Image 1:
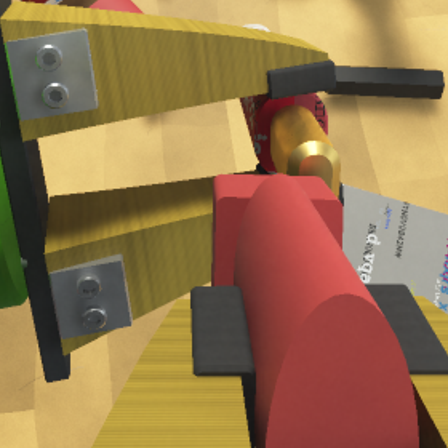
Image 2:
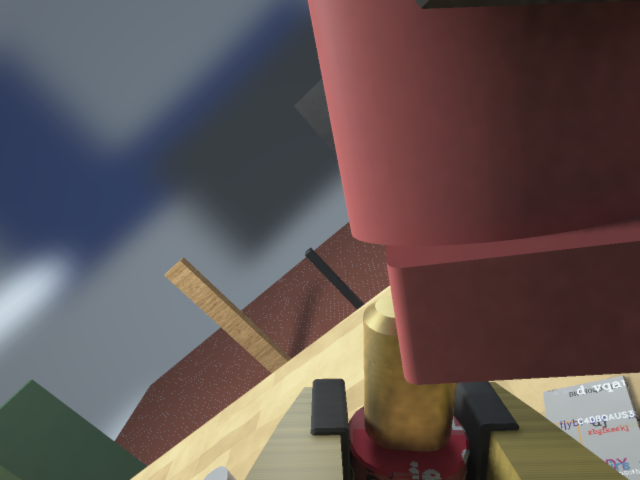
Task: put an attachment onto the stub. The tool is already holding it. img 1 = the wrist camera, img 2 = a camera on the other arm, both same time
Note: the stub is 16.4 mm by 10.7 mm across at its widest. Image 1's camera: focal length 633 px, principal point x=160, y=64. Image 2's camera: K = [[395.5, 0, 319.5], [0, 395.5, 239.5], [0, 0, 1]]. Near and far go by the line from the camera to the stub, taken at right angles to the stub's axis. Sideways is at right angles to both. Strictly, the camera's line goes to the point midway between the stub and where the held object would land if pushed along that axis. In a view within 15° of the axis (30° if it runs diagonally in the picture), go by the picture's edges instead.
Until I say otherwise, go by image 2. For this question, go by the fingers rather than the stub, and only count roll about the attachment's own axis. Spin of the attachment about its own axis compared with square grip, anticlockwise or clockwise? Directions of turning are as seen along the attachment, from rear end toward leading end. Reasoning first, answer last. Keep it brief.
Across its leading end, its midline runs from x=400, y=330 to x=613, y=313
Square in the fingers, that would run from x=400, y=333 to x=611, y=310
So it's rolled about 2° clockwise
Answer: clockwise
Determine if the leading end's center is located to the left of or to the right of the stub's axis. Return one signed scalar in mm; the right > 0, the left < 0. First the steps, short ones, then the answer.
Leading end at x=501, y=322, stub at x=412, y=306
Gap along the axis ≈ 4.2 mm
Pushed straight on, it lands at x=497, y=347
Its miss has a component of 87.9 px to the right
Scale that way ≈ 6.95 px/mm
Offset = 87.9 / 6.95 = 12.6 mm
Answer: +12.6
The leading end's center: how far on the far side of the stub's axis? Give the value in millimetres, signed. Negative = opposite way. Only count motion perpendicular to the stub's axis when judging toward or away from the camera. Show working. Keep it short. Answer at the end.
Image 2: leading end at x=501, y=322, stub at x=412, y=306
Image 1: leading end at x=266, y=242, stub at x=315, y=183
Let g be the gap along the axis, d the offset away from image 2's camera, and s the offset to the right in image 2
s ≈ 12.7 mm
In image 2 it looks -1.1 mm out along the axis: 0.83 g + 0.55 d - 0.06 s = -1.1
In image 1 it looks -13.4 mm across the axis (right is positive): 0.77 d - 0.64 s = -13.4
Solving: g = 4.1 mm, d = -6.8 mm
Answer: -6.8
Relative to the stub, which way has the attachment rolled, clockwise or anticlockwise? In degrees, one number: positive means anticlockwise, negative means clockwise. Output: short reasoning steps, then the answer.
Across its leading end, its midline runs from x=400, y=330 to x=613, y=313
Matched to the stub, that would run from x=400, y=331 to x=612, y=312
So it's rolled about 1° clockwise
Answer: -1
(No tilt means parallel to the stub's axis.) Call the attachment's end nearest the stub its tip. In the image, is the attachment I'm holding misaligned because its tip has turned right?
Yes
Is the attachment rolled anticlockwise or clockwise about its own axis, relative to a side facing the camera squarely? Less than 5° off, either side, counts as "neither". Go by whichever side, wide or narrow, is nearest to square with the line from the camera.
anticlockwise
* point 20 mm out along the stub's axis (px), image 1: x=338, y=232
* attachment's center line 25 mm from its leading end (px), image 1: x=285, y=299
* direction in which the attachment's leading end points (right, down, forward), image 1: [0.05, -0.07, 1.00]
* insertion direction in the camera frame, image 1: [0.04, -0.22, 0.97]
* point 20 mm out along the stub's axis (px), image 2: x=418, y=190
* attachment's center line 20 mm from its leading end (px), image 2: x=497, y=181
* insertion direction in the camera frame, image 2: [0.05, 0.91, 0.41]
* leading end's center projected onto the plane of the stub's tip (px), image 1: x=264, y=232
